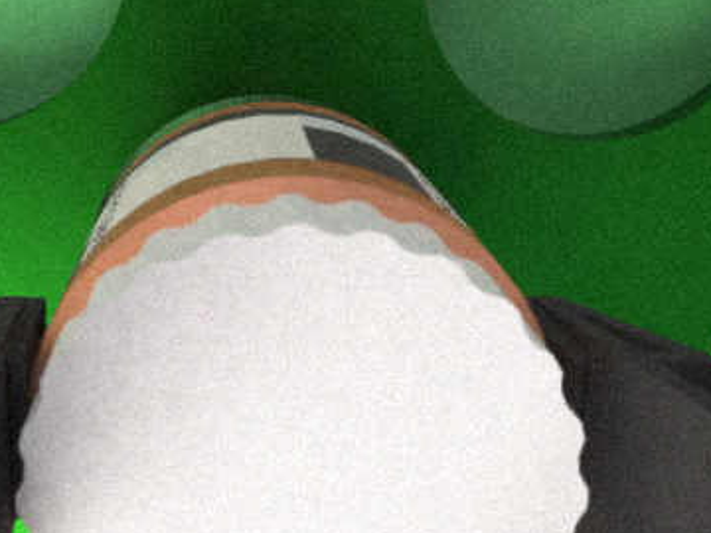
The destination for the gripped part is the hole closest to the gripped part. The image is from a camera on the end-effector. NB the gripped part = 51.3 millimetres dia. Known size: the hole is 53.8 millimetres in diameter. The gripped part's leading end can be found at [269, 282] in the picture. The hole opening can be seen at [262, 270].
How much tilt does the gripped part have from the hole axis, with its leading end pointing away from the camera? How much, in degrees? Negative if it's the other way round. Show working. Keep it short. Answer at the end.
If it were straight, the gripped part would be seen about 16° from end-on
It's seen about 16° from end-on
Its rear end leans 16 - 16 = 0°
Answer: 0
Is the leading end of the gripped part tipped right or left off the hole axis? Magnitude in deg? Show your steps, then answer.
Leading end at [269, 282]
50 mm back along its center line: [286, 414]
If it were straight, that would be at [299, 416]
The difference has a component of 12.3 px left
At about 9.88 px/mm, that's 12.3 / 9.88 = 1.2 mm
Its rear end leans asin(1.2 / 50) = 1° that way, so its leading end points right
Answer: Right, 1 deg
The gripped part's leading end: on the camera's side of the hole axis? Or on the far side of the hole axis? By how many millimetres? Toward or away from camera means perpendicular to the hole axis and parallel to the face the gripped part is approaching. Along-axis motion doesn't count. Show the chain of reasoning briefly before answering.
Leading end at [269, 282], hole at [262, 270]
Gap along the axis ≈ 15.5 mm
Pushed straight in, it lands at [262, 255]
Its miss has a component of 14.9 px towards the camera
Scale that way ≈ 6.26 px/mm
Offset = 14.9 / 6.26 = 2.4 mm
Answer: Camera's side, 2.4 mm
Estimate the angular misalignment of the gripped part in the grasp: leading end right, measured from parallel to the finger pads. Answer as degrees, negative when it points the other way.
3
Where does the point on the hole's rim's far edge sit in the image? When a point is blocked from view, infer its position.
[297, 427]
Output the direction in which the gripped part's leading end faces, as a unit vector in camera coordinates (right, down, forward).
[0.05, -0.30, 0.95]
